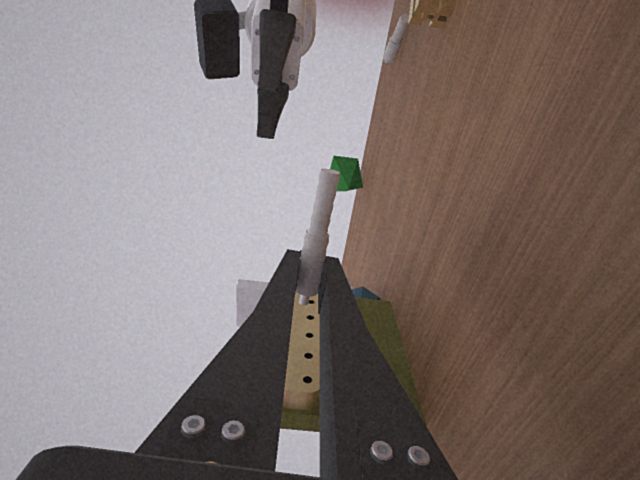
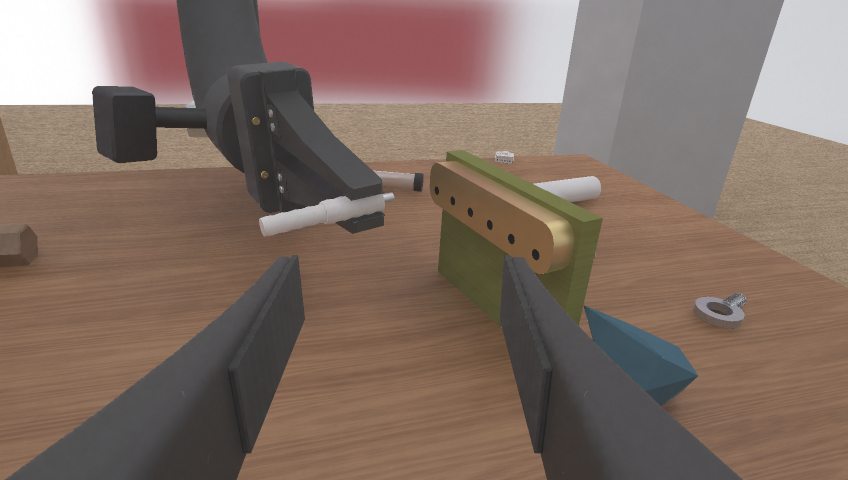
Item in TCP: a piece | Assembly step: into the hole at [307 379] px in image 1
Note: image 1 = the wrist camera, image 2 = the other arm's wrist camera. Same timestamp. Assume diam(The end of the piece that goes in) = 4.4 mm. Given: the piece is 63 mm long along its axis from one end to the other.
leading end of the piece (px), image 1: [303, 302]
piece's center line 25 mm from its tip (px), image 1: [313, 254]
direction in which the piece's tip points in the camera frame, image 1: [-0.19, 0.91, 0.36]
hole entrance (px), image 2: [436, 190]
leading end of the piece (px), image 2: [392, 196]
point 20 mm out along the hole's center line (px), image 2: [403, 195]
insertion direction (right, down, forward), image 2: [0.87, -0.17, 0.45]
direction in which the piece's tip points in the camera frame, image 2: [0.85, -0.25, 0.46]
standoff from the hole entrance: 3.32 cm
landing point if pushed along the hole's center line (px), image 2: [451, 188]
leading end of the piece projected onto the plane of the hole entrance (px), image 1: [296, 358]
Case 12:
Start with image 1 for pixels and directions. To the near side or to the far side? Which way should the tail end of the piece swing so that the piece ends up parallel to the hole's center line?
near side
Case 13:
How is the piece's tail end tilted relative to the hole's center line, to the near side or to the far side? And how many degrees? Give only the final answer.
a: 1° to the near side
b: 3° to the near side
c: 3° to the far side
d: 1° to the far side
c
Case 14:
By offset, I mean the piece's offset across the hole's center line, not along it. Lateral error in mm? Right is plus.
-6.6 mm
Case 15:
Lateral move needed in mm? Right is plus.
6.6 mm
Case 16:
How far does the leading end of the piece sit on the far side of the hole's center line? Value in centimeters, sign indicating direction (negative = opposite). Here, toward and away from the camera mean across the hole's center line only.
1.34
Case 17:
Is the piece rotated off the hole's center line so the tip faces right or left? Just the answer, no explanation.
left
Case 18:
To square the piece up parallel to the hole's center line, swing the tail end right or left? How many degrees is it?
left, 4°
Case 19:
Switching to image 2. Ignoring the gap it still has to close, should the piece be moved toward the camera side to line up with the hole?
No
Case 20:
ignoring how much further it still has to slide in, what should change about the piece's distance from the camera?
make it farther
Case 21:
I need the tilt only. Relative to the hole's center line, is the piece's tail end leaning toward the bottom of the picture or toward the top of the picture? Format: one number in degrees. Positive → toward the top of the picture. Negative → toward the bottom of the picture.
-5
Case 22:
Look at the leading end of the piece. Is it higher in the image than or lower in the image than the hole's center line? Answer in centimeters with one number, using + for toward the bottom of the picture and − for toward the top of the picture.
-0.01
